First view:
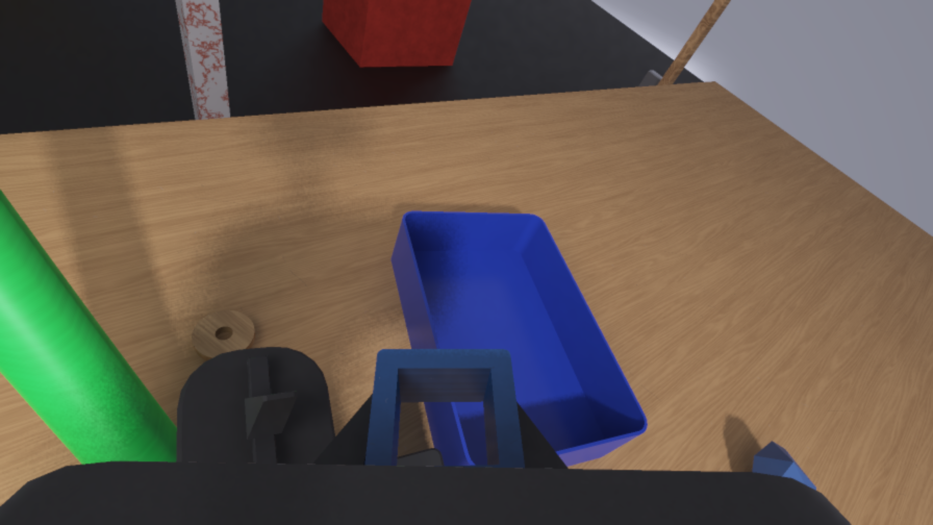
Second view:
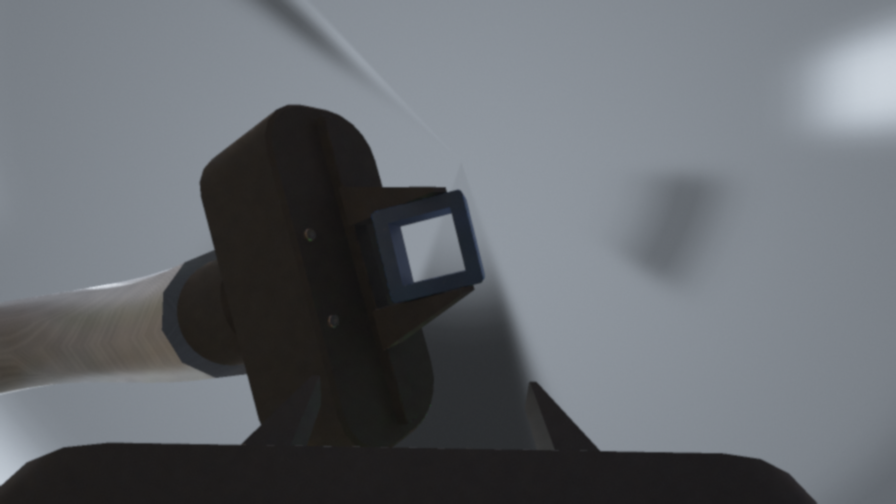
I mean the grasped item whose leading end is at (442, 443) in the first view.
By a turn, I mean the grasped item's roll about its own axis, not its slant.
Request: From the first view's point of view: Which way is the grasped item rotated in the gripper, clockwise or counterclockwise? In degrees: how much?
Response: counterclockwise, 2°
